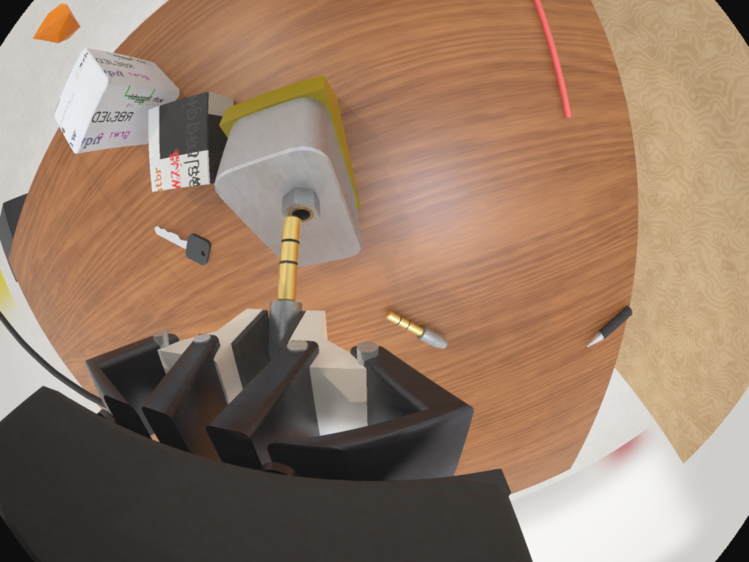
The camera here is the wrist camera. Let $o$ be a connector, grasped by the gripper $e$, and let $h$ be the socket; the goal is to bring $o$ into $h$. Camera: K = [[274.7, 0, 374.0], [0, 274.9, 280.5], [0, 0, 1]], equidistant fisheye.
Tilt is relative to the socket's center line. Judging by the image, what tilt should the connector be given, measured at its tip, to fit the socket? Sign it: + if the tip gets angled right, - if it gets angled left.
-5°
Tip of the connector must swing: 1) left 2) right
1
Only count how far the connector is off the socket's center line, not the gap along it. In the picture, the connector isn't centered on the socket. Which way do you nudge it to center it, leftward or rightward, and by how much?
Rightward, 2.9 mm
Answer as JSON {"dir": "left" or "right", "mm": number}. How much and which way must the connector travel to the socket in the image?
{"dir": "right", "mm": 2.9}
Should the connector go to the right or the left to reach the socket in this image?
The right
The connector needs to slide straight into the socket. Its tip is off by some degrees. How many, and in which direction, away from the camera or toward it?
12 degrees, toward the camera.
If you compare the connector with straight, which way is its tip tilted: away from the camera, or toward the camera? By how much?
Toward the camera, 12 degrees
